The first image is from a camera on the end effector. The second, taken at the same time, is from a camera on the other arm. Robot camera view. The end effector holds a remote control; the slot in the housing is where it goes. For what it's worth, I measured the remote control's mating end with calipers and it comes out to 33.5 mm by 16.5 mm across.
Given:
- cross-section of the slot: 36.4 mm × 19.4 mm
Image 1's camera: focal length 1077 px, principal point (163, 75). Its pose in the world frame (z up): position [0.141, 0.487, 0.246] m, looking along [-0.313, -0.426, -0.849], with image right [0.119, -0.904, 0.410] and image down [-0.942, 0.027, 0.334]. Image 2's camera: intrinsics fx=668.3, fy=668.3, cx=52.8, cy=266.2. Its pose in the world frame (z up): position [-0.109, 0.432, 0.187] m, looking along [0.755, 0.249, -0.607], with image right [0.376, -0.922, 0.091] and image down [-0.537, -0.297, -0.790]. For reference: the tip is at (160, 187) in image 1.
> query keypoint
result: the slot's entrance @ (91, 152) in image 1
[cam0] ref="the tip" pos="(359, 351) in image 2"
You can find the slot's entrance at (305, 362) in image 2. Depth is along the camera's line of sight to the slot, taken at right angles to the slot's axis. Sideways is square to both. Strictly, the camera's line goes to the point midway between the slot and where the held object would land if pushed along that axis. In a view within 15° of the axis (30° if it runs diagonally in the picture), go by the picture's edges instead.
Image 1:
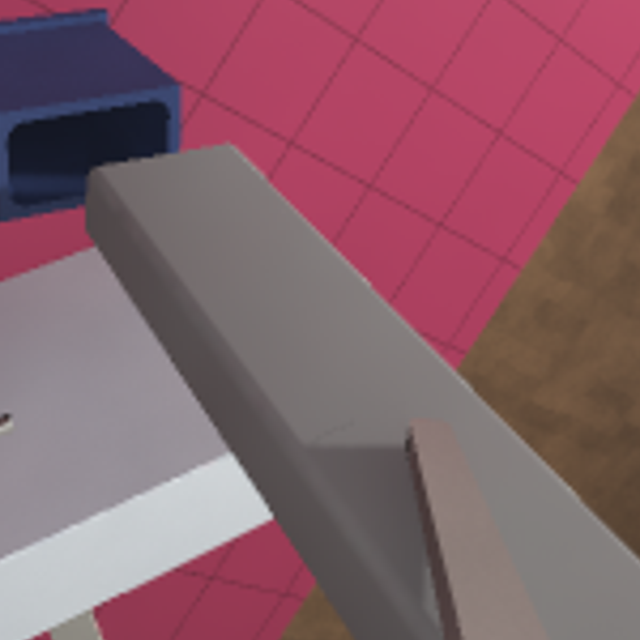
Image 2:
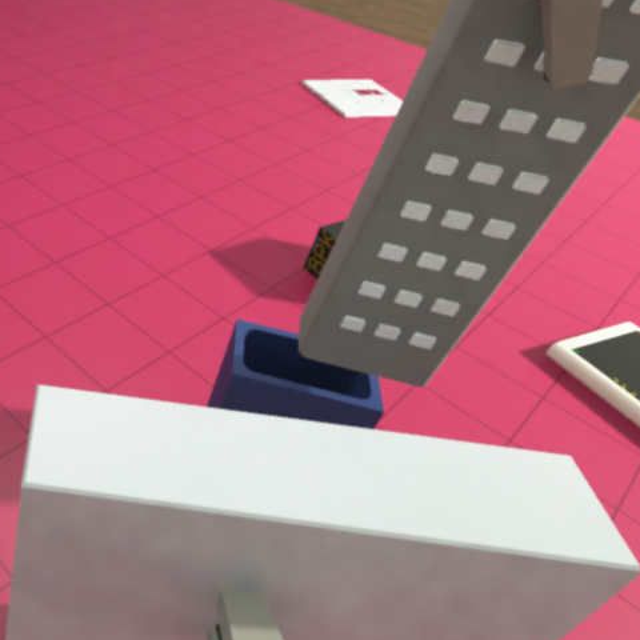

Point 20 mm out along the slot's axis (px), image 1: (127, 193)
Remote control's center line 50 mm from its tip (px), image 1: (281, 336)
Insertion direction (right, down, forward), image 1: [-0.41, -0.33, 0.85]
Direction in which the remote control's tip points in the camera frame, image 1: [-0.41, -0.42, 0.81]
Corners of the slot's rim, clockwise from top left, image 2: (245, 326), (366, 355), (373, 402), (242, 369)
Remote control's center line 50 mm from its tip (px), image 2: (444, 208)
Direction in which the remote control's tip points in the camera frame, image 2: [-0.07, 0.73, 0.68]
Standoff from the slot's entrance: 1.26 cm
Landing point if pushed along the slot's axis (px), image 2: (343, 382)
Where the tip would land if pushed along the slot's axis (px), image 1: (137, 163)
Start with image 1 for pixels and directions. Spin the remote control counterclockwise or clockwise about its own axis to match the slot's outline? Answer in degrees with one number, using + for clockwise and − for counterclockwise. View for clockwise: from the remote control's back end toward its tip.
-1
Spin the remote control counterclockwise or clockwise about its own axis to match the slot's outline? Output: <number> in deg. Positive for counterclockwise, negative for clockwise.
1
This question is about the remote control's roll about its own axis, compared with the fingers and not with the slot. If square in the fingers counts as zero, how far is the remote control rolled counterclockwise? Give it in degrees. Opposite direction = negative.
0
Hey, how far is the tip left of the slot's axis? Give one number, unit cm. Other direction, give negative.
-0.57
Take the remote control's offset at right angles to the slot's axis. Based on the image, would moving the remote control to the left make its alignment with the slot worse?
No
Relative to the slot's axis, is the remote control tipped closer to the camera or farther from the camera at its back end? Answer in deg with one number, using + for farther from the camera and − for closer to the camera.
5
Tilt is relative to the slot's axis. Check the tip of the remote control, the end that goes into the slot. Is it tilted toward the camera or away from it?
Toward the camera
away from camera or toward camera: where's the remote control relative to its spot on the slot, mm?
away from camera, 10.0 mm
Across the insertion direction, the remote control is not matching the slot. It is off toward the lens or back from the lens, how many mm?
Back from the lens, 10.0 mm.
